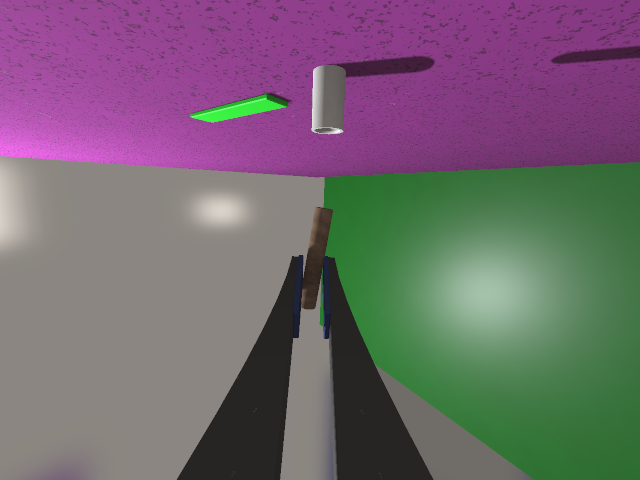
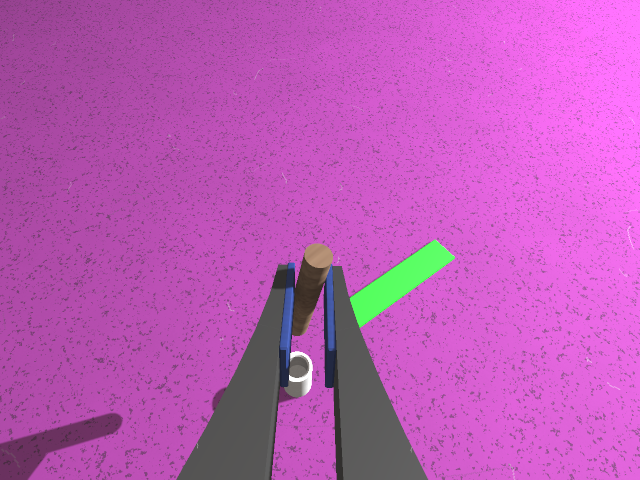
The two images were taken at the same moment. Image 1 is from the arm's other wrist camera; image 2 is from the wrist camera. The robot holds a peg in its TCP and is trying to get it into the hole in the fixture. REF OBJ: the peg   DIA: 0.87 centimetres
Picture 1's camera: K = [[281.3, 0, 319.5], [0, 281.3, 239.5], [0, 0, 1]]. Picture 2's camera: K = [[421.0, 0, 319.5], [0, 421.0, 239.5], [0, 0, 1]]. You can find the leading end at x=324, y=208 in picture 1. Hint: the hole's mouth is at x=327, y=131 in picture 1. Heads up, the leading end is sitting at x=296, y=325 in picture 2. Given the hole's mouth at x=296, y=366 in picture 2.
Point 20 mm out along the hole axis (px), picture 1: x=325, y=177
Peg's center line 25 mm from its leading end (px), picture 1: x=315, y=258
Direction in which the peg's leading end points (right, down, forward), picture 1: [0.17, -0.97, -0.17]
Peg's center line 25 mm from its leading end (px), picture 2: x=306, y=295
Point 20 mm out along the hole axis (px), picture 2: x=296, y=350
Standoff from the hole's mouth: 34 mm
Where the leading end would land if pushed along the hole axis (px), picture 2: x=297, y=357
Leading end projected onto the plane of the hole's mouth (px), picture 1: x=326, y=133
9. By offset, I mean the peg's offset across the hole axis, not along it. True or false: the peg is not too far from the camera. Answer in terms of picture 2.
False
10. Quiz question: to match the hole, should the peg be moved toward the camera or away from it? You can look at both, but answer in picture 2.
Toward it
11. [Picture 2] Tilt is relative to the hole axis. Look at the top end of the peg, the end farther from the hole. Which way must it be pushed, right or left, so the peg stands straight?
Left
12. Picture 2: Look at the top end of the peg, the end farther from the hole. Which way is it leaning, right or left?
Right
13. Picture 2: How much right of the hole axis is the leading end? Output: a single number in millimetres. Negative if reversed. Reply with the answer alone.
0
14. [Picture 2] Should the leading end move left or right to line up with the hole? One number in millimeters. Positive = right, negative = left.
0
